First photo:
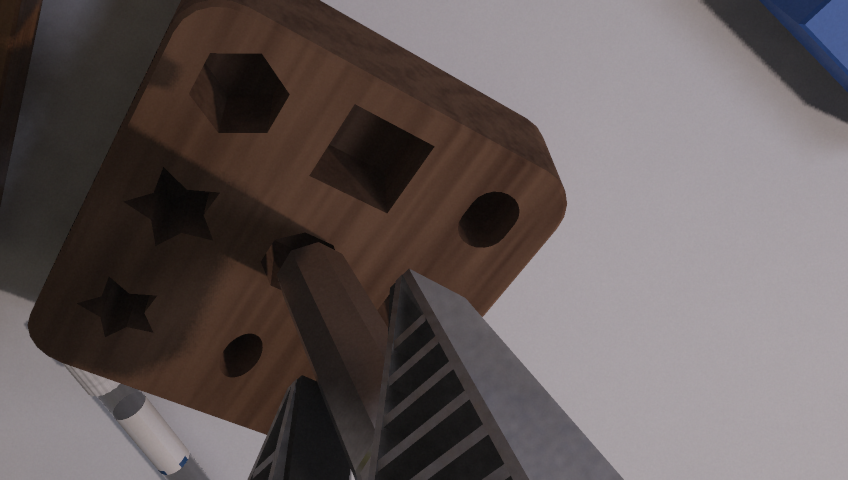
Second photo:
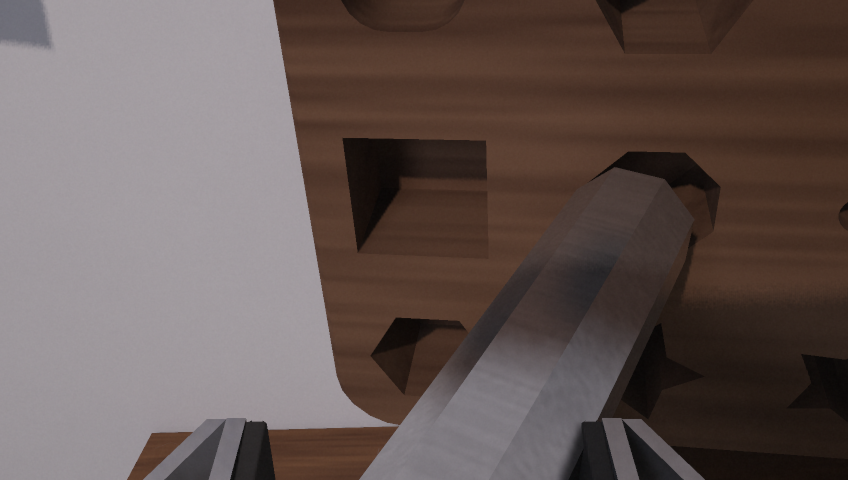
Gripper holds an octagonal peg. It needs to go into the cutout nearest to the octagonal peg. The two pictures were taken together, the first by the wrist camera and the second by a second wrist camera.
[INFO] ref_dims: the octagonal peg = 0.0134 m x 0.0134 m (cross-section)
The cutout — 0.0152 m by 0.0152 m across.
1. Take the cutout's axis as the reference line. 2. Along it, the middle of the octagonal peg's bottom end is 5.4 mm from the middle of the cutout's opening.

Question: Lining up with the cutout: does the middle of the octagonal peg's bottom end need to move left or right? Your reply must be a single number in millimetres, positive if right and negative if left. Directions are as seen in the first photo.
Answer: -2.3

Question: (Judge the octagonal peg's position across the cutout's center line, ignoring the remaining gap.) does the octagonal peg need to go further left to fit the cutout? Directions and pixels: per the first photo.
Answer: yes

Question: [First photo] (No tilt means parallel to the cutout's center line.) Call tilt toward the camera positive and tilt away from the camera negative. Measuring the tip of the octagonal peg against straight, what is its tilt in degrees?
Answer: -15°

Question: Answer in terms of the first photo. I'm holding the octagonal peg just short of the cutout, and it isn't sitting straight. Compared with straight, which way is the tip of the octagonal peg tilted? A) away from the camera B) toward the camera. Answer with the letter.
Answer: A

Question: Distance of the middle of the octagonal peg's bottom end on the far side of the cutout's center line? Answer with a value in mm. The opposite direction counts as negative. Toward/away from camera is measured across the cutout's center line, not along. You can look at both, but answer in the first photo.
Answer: -1.7

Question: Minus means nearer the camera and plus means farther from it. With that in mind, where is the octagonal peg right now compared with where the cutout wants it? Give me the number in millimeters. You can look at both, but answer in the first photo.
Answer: -1.7 mm

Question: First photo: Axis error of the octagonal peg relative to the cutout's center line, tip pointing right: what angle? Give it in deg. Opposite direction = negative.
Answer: -12
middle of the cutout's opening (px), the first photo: (301, 265)
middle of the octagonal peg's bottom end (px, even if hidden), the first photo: (312, 275)
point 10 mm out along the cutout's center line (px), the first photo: (299, 296)
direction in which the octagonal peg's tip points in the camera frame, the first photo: [-0.30, -0.34, 0.89]
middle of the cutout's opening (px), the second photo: (650, 207)
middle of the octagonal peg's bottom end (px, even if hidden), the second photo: (631, 222)
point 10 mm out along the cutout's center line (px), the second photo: (656, 258)
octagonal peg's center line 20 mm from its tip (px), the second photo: (573, 320)
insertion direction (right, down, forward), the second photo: [0.15, -0.58, 0.80]
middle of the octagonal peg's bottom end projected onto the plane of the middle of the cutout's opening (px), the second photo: (629, 197)
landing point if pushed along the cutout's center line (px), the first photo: (313, 259)
